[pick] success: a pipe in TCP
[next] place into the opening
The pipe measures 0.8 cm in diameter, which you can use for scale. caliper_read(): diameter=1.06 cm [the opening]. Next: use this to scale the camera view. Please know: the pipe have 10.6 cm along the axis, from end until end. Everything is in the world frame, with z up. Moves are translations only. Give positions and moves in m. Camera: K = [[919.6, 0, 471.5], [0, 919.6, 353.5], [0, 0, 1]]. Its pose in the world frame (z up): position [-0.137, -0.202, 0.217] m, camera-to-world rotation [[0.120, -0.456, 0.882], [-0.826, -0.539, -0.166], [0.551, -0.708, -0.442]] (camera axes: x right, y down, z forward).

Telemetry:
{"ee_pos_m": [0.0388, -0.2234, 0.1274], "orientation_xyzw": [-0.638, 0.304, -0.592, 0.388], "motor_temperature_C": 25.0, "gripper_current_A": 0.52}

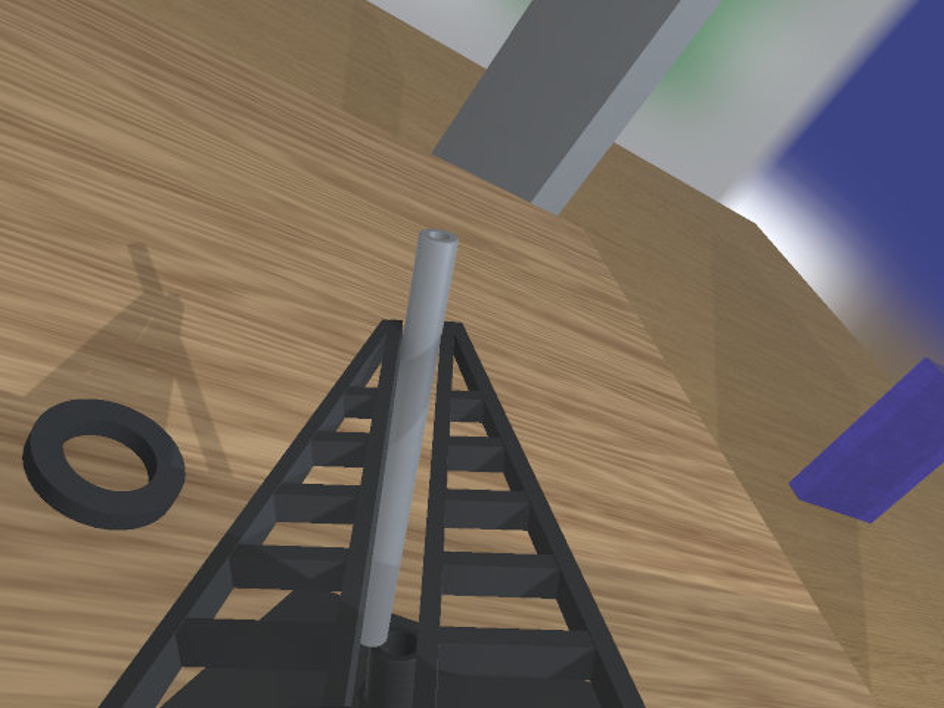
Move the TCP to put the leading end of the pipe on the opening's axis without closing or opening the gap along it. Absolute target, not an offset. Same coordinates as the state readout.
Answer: [0.0434, -0.2295, 0.1299]

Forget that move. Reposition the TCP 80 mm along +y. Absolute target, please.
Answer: [0.0388, -0.1434, 0.1274]
